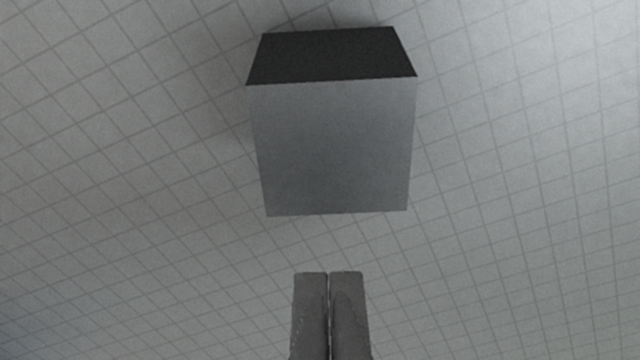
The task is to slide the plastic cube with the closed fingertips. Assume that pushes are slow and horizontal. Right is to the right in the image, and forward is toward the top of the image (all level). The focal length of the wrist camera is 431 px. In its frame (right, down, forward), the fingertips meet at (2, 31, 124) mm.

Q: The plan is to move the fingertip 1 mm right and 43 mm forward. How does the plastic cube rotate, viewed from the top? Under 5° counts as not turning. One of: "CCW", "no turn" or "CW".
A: no turn
